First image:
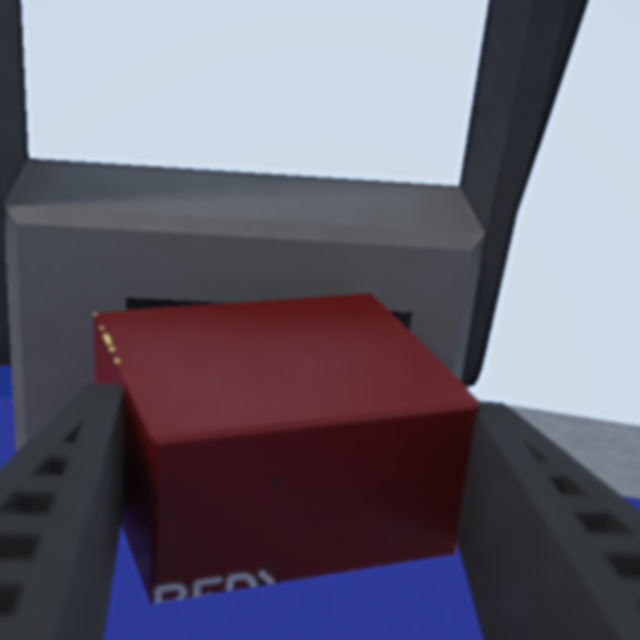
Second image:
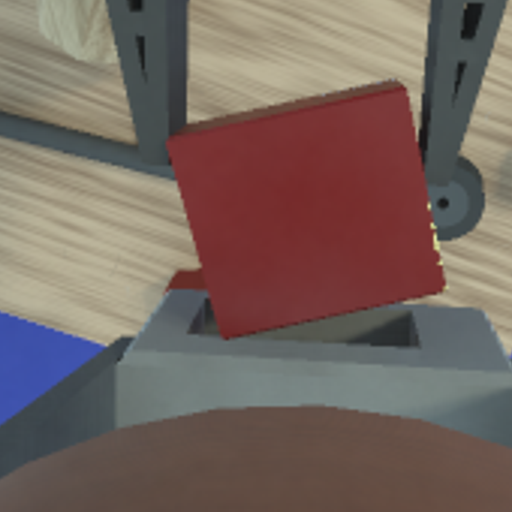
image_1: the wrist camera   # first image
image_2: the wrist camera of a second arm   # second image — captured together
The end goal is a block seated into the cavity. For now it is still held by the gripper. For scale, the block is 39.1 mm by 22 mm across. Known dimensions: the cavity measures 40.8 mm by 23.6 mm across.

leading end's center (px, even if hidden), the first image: (233, 372)
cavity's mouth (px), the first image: (265, 378)
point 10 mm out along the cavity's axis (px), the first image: (267, 411)
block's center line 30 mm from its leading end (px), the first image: (304, 482)
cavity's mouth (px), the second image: (307, 321)
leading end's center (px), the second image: (334, 299)
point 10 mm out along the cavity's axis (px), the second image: (310, 269)
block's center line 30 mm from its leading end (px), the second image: (295, 134)
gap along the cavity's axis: 5.7 mm
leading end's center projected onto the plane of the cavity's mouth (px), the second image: (332, 329)
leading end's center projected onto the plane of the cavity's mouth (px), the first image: (233, 355)
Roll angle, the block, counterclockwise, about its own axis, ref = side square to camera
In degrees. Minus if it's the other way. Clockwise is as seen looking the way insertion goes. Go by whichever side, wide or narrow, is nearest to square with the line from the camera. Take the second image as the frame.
-4
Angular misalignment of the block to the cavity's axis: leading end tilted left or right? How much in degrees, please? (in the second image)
right, 16°
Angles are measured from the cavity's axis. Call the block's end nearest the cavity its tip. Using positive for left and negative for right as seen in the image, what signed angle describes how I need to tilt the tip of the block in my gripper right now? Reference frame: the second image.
16°
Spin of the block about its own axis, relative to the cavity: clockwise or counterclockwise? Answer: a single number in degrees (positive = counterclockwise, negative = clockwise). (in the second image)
+1
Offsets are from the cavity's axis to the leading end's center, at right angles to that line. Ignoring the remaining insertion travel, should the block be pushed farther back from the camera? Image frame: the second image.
Yes.
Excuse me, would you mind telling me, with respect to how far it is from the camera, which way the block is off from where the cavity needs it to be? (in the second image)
Too near the camera
